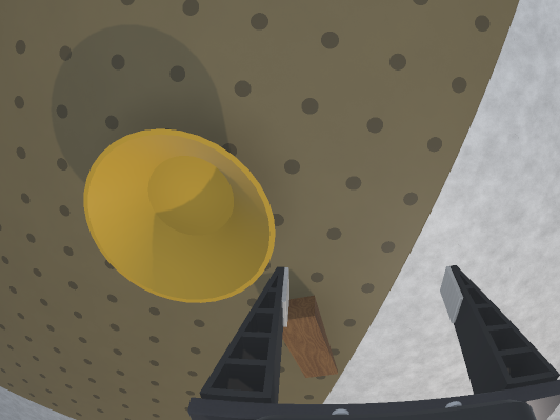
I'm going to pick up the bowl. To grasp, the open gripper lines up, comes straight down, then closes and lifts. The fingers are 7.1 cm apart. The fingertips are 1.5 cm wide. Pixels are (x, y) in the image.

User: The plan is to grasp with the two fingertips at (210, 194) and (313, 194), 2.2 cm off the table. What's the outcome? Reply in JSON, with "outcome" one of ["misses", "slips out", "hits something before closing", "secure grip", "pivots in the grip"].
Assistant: {"outcome": "pivots in the grip"}
